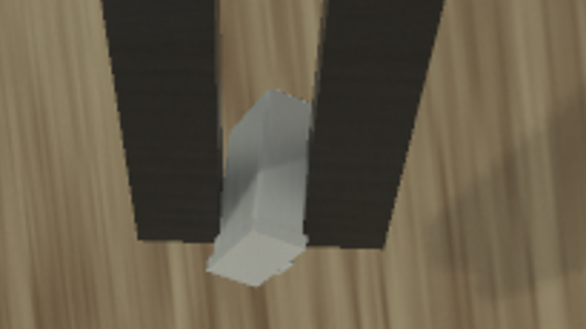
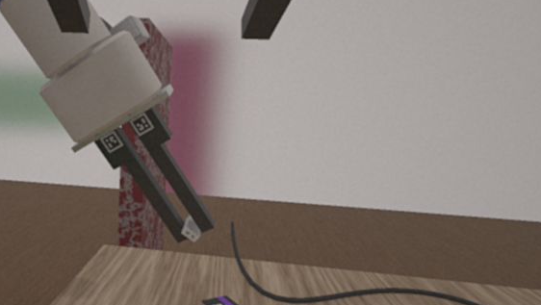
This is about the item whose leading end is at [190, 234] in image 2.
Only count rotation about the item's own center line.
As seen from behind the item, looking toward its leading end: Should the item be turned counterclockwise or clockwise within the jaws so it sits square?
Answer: counterclockwise
